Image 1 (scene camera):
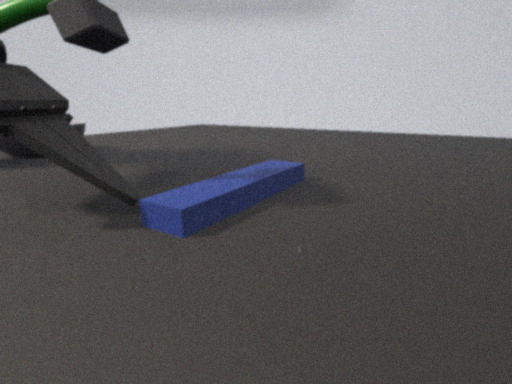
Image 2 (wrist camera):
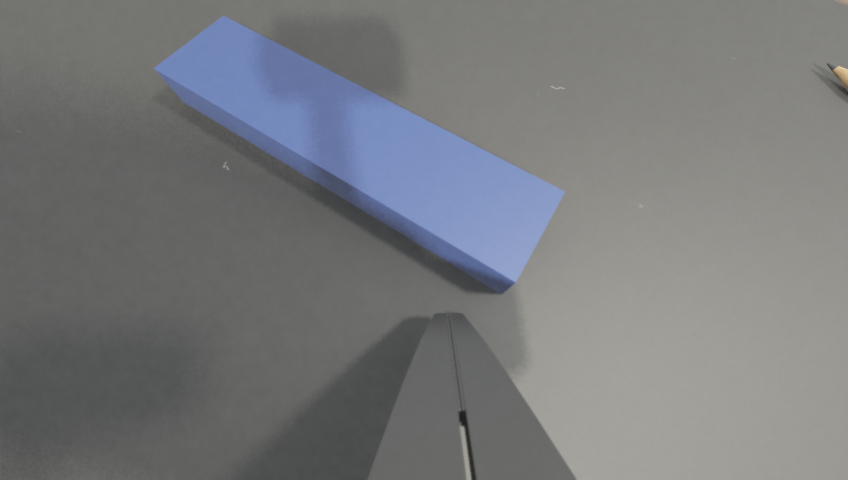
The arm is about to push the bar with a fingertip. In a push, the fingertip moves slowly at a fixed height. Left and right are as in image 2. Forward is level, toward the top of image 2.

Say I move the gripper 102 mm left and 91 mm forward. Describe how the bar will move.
It slides along with almost no turn.

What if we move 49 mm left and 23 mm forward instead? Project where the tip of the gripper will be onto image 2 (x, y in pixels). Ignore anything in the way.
(314, 255)

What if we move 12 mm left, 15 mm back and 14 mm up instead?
(411, 366)
